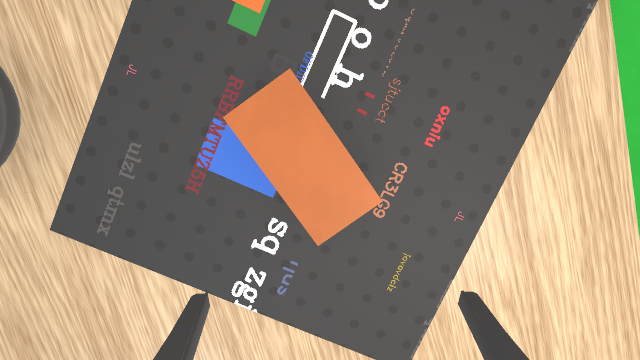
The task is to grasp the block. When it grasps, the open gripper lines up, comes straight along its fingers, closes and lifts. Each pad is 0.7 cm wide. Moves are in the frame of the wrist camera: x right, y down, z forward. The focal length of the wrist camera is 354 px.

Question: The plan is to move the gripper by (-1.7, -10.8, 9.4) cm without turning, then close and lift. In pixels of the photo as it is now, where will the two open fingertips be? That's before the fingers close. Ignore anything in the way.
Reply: (228, 80) and (376, 82)

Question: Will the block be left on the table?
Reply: Yes
